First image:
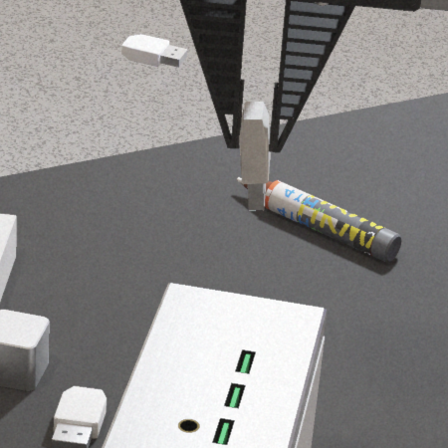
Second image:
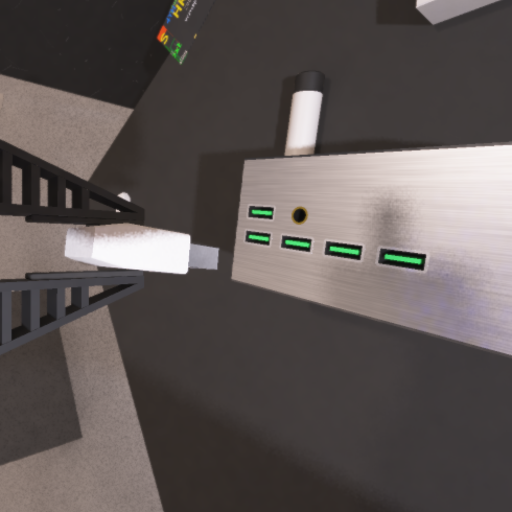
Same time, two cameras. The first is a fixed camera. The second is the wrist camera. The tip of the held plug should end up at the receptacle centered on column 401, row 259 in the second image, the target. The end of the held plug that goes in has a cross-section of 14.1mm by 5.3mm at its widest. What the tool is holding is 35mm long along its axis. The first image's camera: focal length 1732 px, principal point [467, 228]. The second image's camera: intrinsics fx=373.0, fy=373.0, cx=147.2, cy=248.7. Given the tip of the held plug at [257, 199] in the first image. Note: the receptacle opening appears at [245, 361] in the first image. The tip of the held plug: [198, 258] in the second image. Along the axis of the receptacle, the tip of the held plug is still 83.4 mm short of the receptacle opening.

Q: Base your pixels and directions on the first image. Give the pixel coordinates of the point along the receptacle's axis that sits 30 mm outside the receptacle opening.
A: [251, 297]
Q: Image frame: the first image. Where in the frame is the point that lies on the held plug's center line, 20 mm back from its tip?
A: [255, 149]
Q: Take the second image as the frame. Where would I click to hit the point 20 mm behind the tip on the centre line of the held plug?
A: [136, 249]
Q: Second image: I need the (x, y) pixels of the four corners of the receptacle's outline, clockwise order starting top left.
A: [380, 248], [426, 254], [423, 270], [378, 263]
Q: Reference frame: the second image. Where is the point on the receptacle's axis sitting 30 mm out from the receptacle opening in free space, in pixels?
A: [362, 260]
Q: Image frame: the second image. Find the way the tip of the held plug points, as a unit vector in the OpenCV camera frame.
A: [0.79, 0.11, 0.60]
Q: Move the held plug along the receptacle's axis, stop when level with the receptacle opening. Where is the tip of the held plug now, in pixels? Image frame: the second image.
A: [351, 254]
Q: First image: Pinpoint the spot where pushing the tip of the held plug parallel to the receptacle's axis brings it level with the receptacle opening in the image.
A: [239, 390]
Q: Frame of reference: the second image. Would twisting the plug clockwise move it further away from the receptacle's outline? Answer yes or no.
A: No
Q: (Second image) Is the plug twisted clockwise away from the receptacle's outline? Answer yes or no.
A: No
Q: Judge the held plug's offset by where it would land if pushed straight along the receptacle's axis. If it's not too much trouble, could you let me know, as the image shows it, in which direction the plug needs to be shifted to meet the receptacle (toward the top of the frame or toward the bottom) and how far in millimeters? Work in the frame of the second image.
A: Toward the bottom of the frame, 2.3 mm
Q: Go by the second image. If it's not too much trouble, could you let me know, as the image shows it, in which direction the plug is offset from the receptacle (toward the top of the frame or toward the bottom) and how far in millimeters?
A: Toward the top of the frame, 2.3 mm
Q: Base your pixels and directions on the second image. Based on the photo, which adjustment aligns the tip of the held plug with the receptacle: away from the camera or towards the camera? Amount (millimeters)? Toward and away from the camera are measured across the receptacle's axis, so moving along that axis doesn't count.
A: 17.1 mm towards
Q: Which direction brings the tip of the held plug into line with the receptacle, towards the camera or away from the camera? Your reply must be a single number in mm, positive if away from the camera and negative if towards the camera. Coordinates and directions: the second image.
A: -17.1
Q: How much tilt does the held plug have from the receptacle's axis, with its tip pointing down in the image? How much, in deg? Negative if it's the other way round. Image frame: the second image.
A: +6.5
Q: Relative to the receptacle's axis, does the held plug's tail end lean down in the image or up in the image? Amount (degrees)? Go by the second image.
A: 6.5° up
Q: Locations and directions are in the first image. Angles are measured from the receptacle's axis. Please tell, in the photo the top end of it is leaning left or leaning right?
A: left
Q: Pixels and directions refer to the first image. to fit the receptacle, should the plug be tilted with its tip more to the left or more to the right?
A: left
